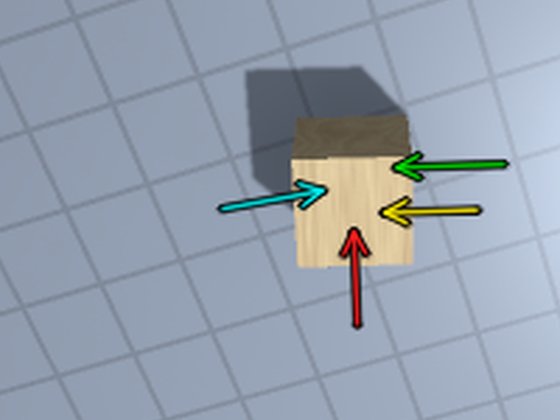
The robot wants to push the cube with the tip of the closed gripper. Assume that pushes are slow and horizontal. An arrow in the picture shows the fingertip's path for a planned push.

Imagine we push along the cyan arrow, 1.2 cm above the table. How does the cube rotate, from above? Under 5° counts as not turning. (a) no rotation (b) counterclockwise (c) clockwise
a
